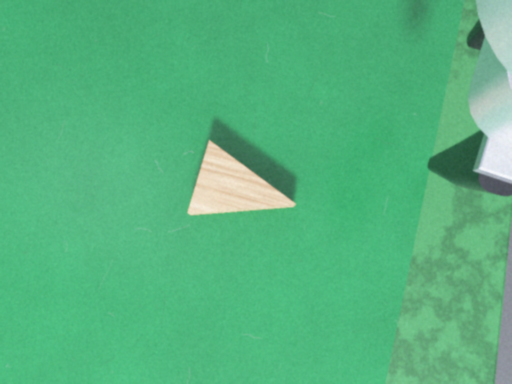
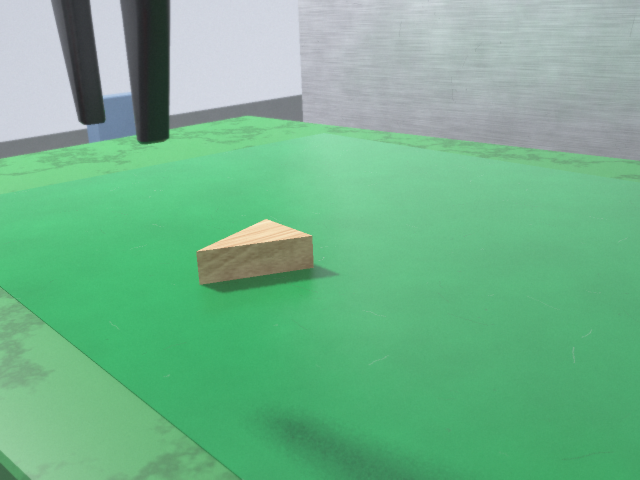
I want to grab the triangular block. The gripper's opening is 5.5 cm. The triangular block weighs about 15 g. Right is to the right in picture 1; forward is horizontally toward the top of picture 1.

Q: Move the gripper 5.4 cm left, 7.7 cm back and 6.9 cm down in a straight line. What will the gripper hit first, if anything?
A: Nothing
